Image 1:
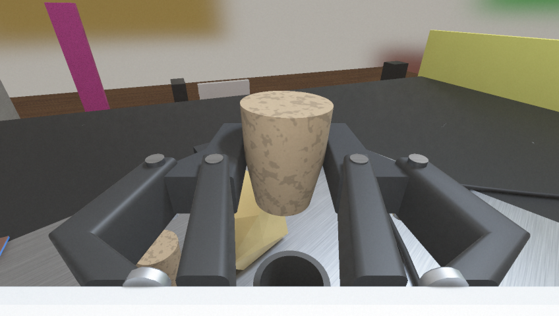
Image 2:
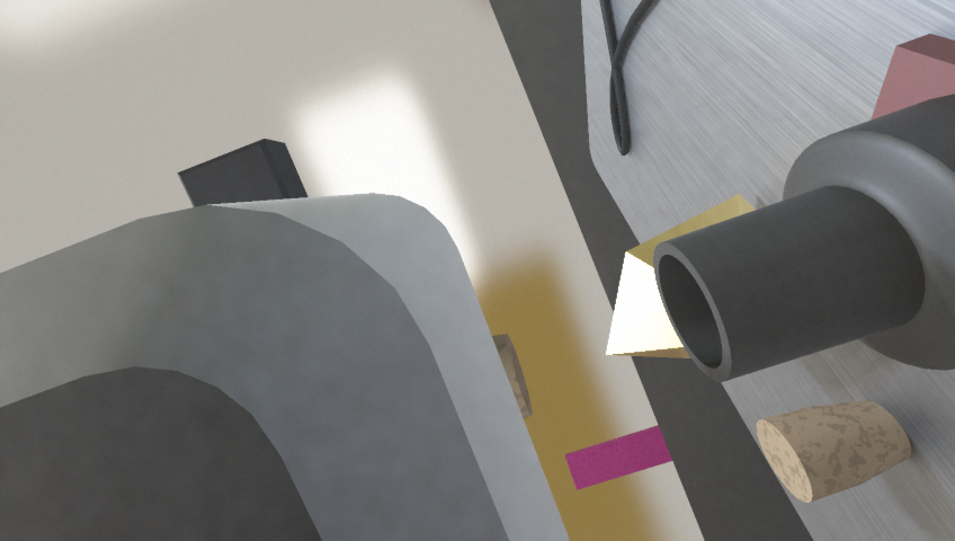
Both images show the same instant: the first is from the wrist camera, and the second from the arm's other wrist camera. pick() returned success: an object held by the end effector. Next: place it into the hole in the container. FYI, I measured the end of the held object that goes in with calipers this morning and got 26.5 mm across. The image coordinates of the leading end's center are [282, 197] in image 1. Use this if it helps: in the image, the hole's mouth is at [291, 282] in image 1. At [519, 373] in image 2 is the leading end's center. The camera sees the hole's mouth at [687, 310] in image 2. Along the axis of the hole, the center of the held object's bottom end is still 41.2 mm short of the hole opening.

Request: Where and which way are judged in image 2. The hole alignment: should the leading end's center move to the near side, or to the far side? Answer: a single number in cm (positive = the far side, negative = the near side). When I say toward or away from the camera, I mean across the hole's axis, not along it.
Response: -0.71
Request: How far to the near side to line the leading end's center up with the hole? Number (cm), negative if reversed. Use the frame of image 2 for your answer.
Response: +0.71
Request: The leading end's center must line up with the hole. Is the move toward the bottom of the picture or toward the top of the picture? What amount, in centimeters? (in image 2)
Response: Up, 0.16 cm
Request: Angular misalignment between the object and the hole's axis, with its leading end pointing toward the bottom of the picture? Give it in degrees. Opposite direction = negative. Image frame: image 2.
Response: +2
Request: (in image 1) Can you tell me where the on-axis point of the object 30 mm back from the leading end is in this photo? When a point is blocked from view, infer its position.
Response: [285, 120]
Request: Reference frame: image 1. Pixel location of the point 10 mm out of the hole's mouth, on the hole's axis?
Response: [292, 266]
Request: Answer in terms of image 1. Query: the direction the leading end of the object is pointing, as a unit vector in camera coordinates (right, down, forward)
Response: [-0.03, 0.89, 0.46]
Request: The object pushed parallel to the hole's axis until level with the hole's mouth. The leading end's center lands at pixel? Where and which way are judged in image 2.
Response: [681, 320]
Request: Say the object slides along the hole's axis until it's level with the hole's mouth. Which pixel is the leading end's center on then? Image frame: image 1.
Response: [281, 270]
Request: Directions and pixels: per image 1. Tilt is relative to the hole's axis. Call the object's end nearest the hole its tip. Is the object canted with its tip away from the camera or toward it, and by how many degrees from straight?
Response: Tip toward the camera, 2°
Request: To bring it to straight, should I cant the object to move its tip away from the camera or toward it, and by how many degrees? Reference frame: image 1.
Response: Tip away from the camera, 2°
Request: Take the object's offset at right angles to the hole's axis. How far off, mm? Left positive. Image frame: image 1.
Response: 4.7 mm
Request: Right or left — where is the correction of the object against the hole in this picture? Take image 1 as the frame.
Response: Right
